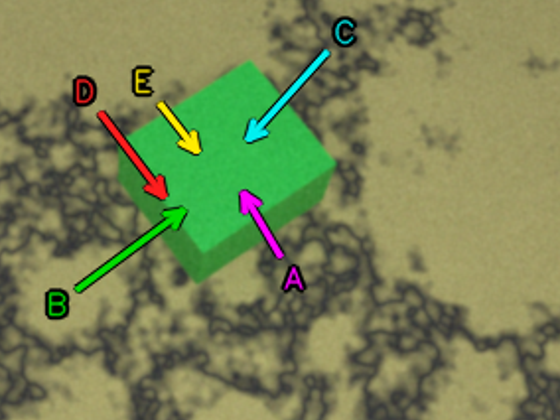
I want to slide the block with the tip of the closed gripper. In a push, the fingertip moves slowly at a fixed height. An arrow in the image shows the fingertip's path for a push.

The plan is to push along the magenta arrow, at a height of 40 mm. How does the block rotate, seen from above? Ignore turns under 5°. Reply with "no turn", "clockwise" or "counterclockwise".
no turn
